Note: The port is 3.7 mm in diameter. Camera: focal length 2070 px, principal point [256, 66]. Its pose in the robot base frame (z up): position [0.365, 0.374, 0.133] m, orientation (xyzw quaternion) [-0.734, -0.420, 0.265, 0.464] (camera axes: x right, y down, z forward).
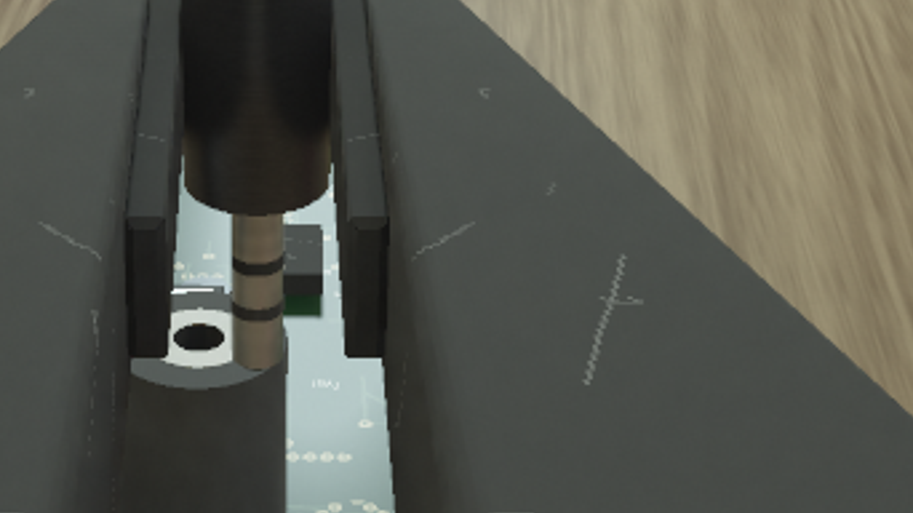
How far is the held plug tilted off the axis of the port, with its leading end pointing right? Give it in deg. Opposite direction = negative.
0
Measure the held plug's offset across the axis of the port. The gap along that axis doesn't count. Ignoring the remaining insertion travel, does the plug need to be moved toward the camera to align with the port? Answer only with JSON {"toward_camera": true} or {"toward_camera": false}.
{"toward_camera": false}
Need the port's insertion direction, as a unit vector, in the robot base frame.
[0.00, 0.00, -1.00]
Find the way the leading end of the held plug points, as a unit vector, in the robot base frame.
[-0.01, 0.01, -1.00]
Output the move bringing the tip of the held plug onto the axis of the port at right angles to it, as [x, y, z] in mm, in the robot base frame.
[-8.4, 0.1, 0.0]
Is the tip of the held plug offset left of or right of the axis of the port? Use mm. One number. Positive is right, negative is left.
+4.0
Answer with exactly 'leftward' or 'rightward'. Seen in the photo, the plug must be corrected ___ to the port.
leftward
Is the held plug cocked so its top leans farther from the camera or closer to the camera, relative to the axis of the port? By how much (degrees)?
1° closer
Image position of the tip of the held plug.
[257, 360]
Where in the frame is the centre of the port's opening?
[198, 337]
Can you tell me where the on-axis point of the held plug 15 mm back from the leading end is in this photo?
[256, 165]
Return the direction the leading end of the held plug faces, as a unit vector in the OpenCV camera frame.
[0.00, 0.90, 0.44]
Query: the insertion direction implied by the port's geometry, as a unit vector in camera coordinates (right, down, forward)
[0.00, 0.90, 0.43]
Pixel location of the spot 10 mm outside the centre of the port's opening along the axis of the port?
[197, 215]
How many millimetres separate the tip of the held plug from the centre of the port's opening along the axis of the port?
2.9 mm
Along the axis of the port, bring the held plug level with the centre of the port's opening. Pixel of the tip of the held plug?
[257, 396]
